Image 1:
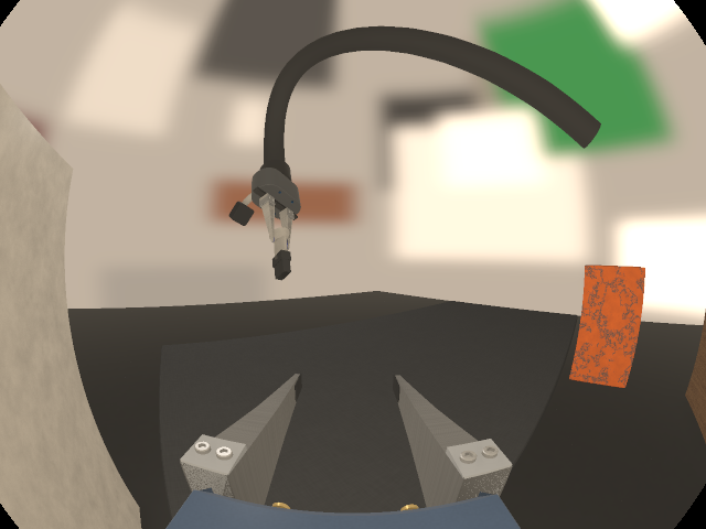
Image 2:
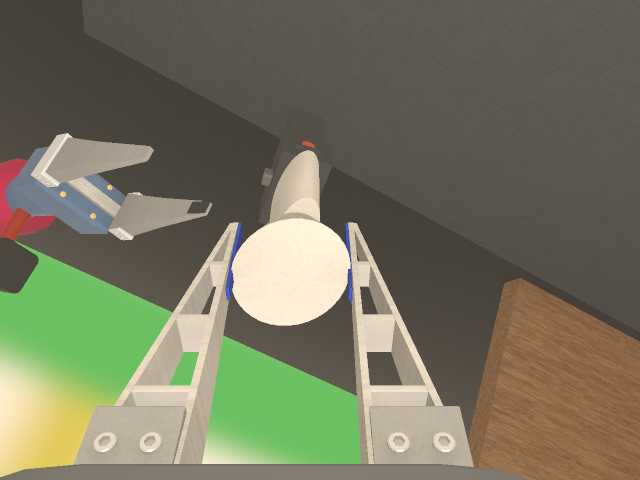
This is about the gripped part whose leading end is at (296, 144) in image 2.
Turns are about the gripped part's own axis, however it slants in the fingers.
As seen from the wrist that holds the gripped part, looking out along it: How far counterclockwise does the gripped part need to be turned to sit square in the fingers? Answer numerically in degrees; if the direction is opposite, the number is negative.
19

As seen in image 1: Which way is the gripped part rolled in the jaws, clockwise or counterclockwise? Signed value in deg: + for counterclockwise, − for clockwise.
19

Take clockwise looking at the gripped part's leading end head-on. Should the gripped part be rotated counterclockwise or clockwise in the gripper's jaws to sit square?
Clockwise
